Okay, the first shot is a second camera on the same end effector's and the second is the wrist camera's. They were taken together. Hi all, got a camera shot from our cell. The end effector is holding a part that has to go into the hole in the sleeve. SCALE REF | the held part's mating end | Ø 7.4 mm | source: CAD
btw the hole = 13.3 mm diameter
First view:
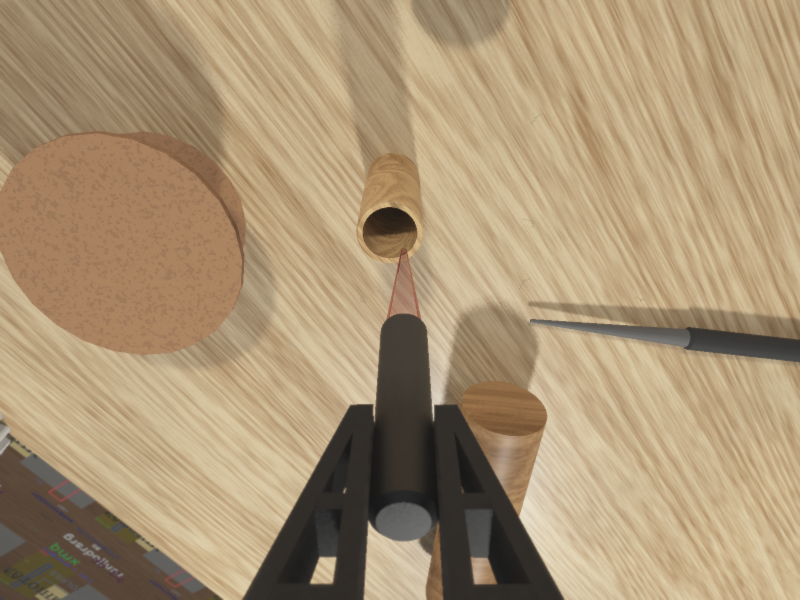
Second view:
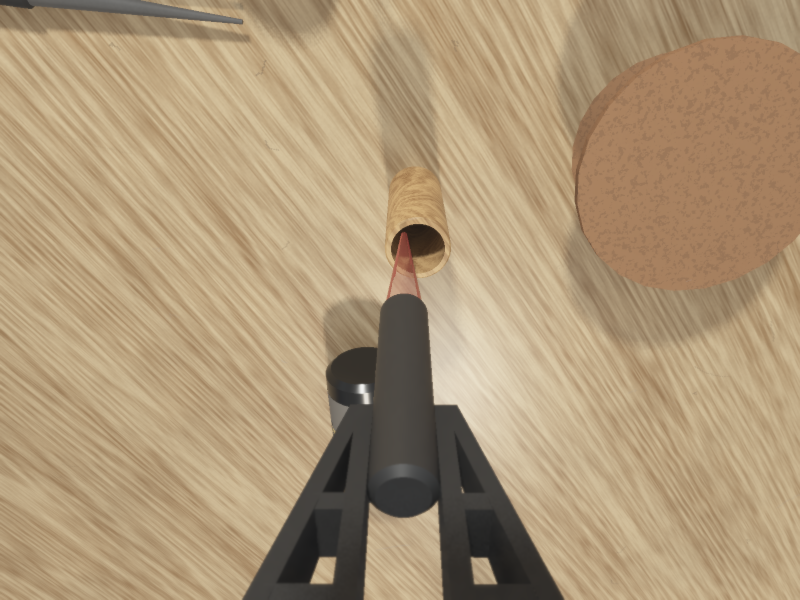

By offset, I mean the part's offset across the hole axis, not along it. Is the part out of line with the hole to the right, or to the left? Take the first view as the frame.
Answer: right
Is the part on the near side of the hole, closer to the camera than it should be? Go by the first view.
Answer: No
